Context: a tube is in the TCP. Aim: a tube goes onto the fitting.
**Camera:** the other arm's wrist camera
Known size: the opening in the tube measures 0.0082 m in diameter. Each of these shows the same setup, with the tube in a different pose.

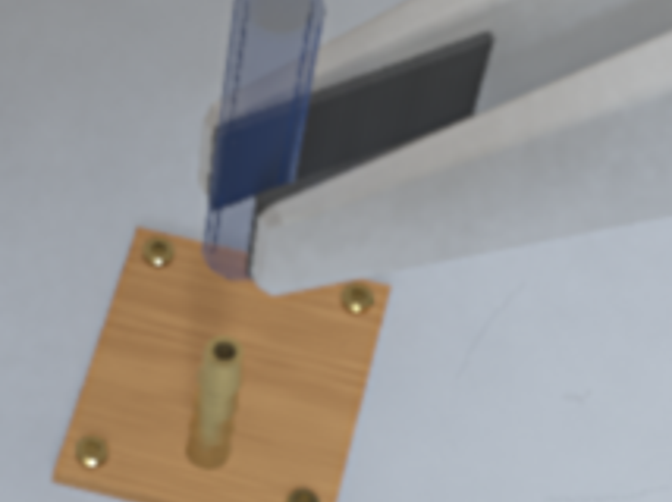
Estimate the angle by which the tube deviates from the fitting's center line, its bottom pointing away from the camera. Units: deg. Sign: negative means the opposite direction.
0

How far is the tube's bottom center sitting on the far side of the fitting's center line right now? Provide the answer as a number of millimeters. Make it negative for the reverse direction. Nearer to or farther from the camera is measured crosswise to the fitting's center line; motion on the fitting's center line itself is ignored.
0

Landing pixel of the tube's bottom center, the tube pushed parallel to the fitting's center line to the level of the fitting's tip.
(224, 350)

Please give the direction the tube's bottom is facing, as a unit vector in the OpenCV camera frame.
[0.01, 0.46, 0.89]

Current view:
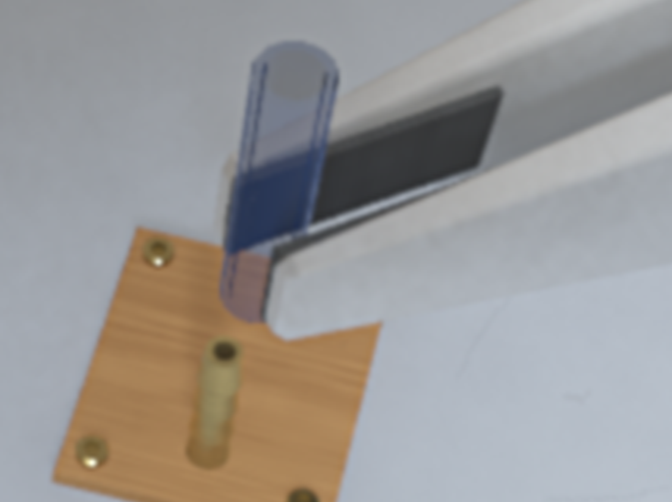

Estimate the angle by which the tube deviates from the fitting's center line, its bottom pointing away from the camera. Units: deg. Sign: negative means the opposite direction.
2

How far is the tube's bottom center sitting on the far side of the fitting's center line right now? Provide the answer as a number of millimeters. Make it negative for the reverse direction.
0

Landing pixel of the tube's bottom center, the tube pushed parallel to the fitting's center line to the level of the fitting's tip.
(244, 355)

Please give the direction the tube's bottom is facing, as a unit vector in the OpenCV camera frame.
[0.02, 0.43, 0.90]

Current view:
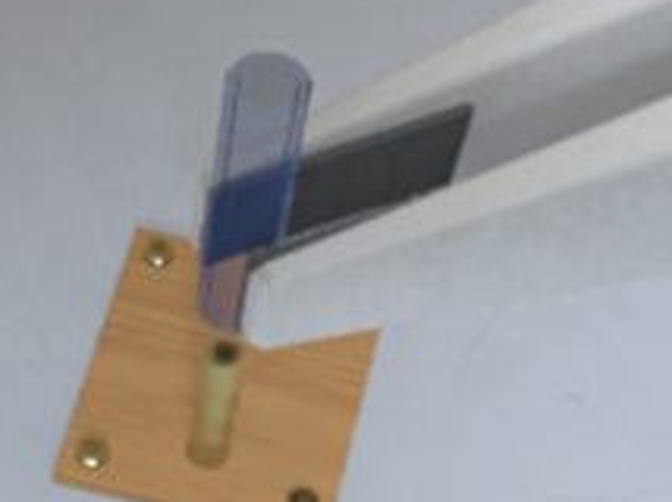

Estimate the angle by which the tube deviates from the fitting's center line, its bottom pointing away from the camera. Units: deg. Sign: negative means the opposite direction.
0

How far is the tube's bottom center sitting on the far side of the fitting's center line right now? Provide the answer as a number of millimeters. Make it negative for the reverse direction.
0

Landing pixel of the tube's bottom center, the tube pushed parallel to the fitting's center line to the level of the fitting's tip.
(224, 351)

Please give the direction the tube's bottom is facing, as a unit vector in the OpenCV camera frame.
[0.01, 0.45, 0.89]

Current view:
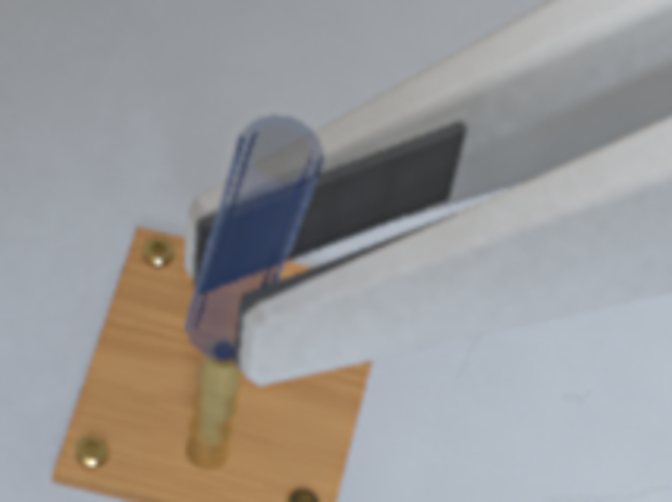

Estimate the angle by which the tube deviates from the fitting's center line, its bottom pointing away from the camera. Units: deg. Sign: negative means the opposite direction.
7

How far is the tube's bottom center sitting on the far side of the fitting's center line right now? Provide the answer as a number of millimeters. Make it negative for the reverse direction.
-3

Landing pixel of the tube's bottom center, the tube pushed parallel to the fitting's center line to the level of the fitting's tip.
(215, 366)

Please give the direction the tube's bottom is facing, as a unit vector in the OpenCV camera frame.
[-0.05, 0.33, 0.94]

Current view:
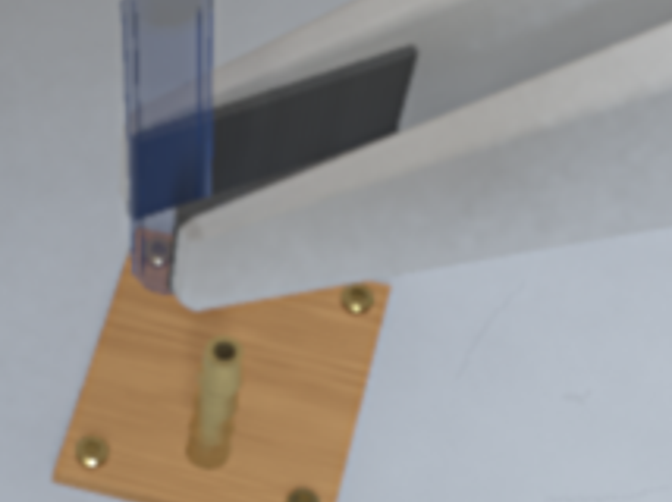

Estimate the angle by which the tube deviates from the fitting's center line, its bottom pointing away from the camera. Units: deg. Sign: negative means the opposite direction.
-3

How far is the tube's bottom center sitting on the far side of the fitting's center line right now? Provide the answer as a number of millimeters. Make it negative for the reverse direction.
-6

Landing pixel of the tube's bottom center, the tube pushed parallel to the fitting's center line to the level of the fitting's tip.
(158, 376)

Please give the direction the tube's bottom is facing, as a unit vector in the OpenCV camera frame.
[0.08, 0.51, 0.86]

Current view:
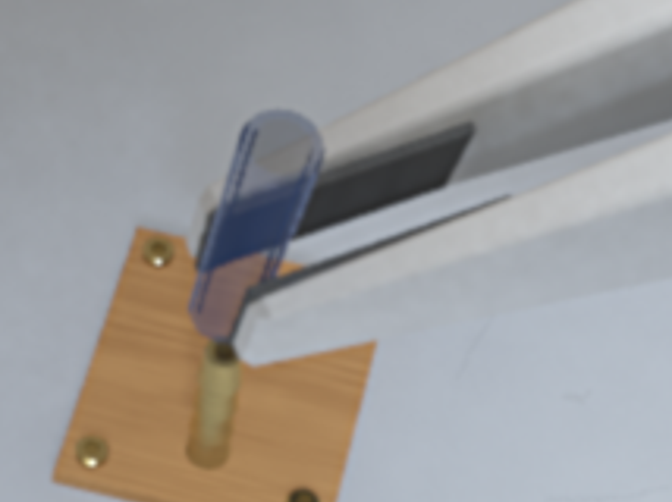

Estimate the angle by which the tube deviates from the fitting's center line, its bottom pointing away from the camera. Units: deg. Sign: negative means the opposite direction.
9

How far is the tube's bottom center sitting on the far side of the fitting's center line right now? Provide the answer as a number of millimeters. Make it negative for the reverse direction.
1

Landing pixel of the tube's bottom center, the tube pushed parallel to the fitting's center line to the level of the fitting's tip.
(218, 345)

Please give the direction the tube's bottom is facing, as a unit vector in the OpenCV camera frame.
[-0.04, 0.29, 0.96]
